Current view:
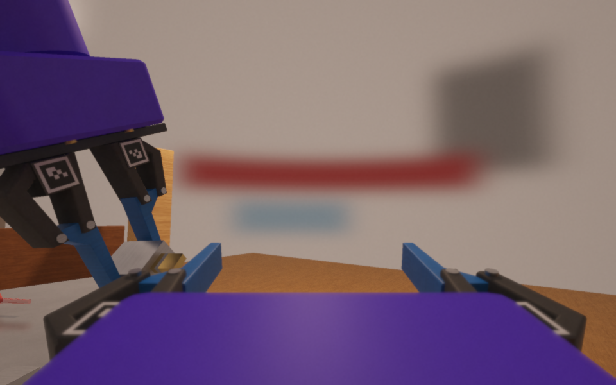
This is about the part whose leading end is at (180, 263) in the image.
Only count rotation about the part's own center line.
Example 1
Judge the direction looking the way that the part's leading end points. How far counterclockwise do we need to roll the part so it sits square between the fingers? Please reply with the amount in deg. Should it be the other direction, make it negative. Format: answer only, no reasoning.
19
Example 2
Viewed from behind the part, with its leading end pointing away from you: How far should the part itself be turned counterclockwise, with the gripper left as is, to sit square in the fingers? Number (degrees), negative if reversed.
19
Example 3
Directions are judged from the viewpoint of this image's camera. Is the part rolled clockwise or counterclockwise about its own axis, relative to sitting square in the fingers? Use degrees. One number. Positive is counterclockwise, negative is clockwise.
19
